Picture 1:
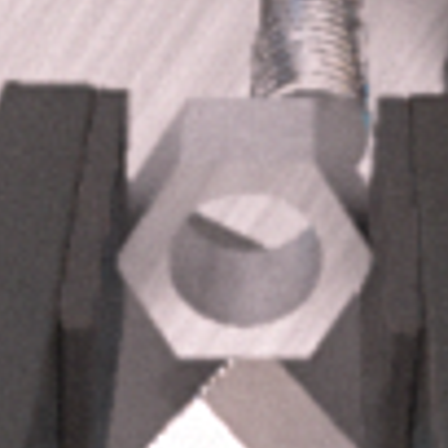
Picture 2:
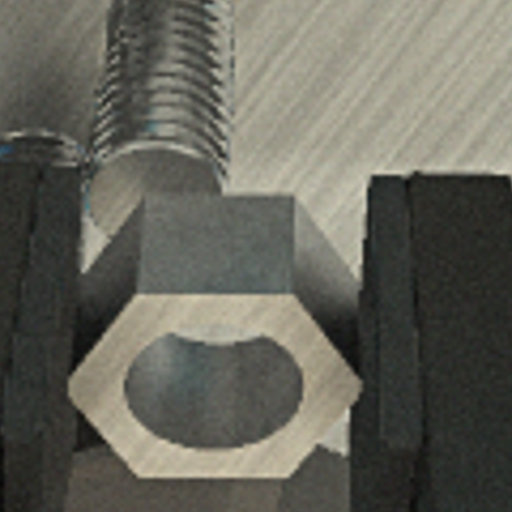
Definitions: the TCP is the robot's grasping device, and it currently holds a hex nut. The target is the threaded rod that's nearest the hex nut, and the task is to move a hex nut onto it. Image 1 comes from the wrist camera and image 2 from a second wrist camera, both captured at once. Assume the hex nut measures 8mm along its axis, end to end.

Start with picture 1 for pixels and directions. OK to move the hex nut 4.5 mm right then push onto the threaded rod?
Not yet. Swing the hex nut's tail end 2 degrees away from the camera, pivoting on its leading end. Then make that move, and slide it straight on.
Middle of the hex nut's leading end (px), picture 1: [249, 189]
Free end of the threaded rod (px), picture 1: [309, 137]
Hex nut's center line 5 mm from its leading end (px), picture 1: [247, 230]
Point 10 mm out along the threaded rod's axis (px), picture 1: [309, 219]
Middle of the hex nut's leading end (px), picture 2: [219, 282]
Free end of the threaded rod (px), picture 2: [155, 199]
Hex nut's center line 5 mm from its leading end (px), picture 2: [216, 343]
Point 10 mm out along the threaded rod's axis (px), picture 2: [145, 310]
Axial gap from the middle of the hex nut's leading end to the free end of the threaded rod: 7.1 mm
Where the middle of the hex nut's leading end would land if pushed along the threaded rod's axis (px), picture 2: [223, 205]
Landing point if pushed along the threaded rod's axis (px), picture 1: [252, 131]
